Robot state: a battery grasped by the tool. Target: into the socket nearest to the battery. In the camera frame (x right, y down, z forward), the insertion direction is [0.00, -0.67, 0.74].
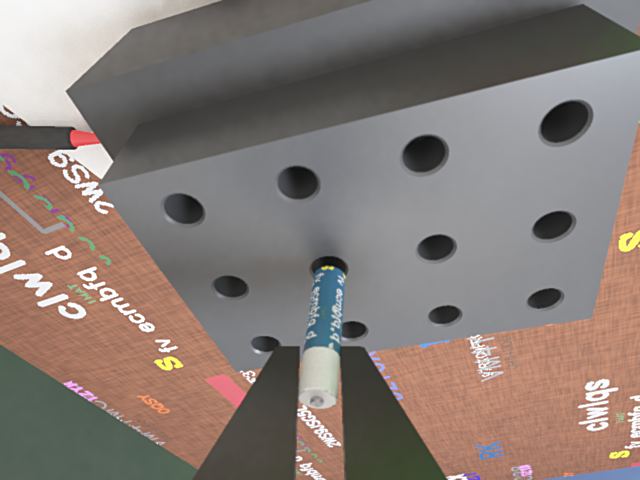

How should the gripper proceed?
Tilt the battery's back end 5° right, pivoting on its tip. Shift the battery 1.7 mm farther from the camera. Then guide it straight in.
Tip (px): [329, 276]
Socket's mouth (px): [328, 269]
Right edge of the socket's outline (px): [345, 269]
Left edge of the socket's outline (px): [311, 270]
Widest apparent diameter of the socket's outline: 34 px
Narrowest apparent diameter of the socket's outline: 24 px
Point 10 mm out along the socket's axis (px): [329, 291]
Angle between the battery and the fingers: 5°
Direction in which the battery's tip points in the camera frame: [0.09, -0.66, 0.74]
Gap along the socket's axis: 4.9 mm
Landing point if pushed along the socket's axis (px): [329, 266]
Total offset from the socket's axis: 1.7 mm
